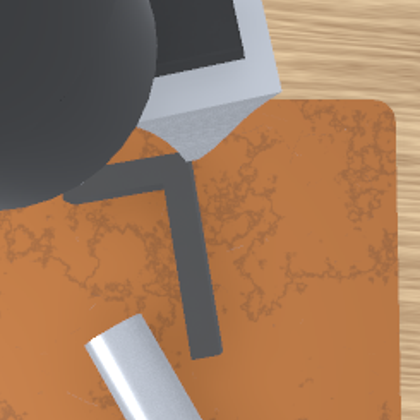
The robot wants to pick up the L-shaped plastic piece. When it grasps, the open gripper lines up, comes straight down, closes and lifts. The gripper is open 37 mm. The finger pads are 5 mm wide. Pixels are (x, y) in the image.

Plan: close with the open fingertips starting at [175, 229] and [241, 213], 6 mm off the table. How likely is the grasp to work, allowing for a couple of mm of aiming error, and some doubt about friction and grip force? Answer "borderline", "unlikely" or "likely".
borderline
